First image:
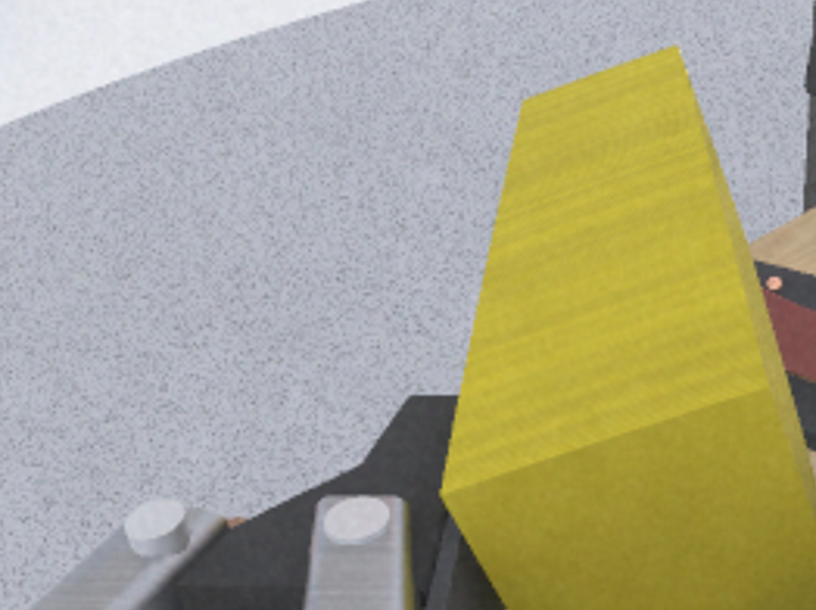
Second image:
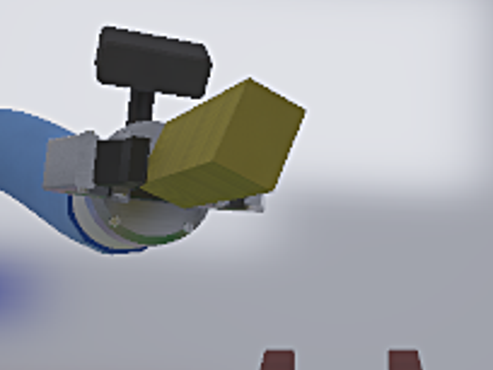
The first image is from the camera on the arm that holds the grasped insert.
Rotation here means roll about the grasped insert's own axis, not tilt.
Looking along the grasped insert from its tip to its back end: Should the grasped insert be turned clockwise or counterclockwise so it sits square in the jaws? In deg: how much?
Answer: counterclockwise, 19 degrees
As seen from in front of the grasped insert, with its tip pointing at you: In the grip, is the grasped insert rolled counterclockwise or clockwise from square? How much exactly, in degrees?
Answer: clockwise, 19 degrees
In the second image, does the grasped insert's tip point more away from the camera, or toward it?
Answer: toward
